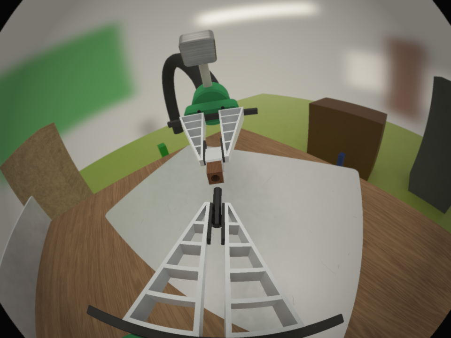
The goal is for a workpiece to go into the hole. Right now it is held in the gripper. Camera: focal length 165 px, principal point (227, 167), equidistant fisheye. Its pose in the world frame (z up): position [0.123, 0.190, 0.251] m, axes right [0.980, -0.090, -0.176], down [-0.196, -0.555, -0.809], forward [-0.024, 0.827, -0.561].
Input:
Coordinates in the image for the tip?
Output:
(217, 189)
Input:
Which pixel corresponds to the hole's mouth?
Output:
(215, 178)
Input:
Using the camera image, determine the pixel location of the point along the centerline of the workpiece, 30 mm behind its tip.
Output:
(216, 220)
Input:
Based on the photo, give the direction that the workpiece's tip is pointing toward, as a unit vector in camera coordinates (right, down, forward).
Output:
[-0.02, -0.65, 0.76]
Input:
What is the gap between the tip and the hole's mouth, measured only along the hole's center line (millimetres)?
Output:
11.3 mm
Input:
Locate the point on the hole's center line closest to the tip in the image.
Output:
(215, 187)
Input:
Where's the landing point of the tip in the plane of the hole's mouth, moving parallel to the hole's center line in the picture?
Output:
(217, 180)
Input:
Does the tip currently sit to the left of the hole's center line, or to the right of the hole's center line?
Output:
Right
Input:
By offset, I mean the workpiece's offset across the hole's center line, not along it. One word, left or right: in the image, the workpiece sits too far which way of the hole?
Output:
right
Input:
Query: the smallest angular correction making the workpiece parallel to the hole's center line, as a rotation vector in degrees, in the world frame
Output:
[-4, 0, 4]
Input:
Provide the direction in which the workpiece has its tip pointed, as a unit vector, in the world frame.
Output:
[0.09, 0.99, 0.11]
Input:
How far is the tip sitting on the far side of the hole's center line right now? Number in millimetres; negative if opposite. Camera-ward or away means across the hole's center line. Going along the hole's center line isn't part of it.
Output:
2.9
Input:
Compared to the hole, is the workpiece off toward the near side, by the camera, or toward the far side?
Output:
Toward the far side, 2.9 mm.
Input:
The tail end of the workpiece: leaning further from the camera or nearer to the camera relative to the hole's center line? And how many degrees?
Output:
Further, 4.8°
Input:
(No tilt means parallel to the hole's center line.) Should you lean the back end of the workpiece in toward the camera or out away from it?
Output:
toward
